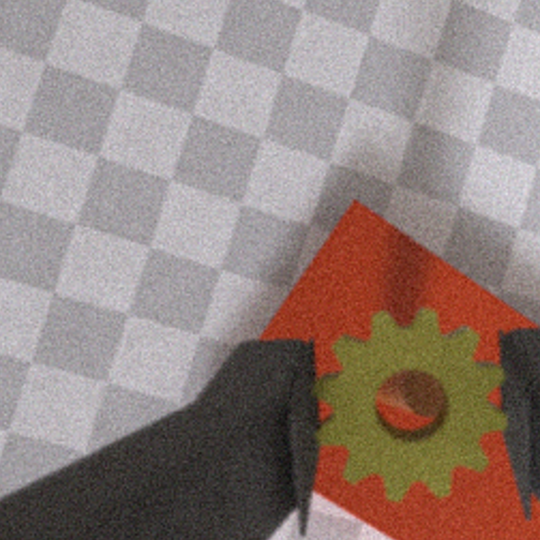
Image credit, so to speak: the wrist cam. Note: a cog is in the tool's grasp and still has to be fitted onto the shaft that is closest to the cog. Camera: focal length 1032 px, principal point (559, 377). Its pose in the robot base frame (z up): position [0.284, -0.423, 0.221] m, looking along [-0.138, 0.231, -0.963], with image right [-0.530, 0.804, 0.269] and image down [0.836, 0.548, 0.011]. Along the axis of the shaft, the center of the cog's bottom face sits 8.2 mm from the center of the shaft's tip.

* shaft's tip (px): (430, 390)
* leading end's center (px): (409, 395)
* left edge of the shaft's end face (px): (402, 390)
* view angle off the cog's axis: 6 deg
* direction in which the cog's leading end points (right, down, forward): [-0.16, -0.08, 0.98]
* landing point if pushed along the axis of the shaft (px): (402, 394)
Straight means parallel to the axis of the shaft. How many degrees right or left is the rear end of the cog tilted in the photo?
6° left.
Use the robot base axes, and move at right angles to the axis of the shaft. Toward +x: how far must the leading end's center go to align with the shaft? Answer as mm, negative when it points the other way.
-2.7
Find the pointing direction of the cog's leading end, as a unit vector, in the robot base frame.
[-0.12, 0.06, -0.99]
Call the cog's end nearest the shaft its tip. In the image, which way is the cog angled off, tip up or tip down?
Tip up
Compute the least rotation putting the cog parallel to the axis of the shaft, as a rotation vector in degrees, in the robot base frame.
[-3, -7, 0]
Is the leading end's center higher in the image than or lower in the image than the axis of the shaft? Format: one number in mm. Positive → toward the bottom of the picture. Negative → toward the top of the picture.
0.6
